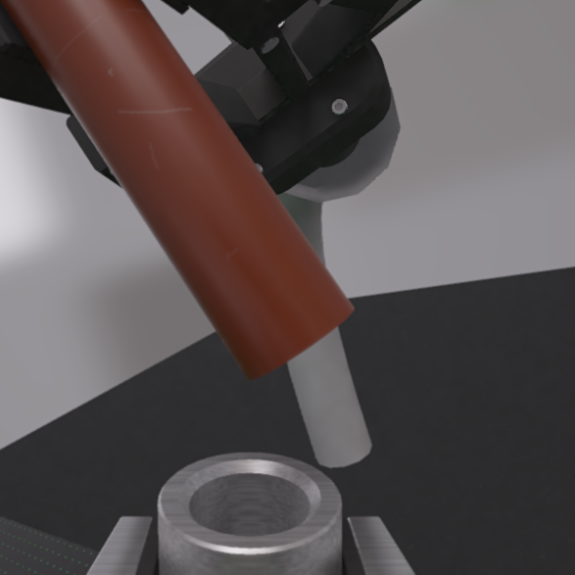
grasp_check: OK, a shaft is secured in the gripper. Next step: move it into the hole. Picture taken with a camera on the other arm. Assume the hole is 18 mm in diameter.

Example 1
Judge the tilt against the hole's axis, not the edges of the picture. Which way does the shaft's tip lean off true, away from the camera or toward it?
Toward

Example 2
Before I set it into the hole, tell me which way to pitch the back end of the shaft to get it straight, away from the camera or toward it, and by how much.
Toward the camera by 9°

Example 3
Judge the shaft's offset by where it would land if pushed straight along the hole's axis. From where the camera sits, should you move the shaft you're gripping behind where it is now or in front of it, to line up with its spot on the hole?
Behind

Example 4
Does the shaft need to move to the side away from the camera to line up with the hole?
Yes

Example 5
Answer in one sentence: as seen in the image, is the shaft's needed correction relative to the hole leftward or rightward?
Its needed correction is leftward.

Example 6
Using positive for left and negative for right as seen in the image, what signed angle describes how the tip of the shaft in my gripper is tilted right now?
-34°
